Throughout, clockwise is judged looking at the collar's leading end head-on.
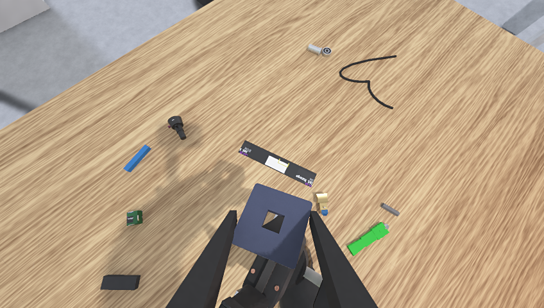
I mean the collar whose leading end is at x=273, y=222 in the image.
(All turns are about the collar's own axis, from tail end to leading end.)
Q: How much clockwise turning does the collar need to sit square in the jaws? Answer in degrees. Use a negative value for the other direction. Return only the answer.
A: +20
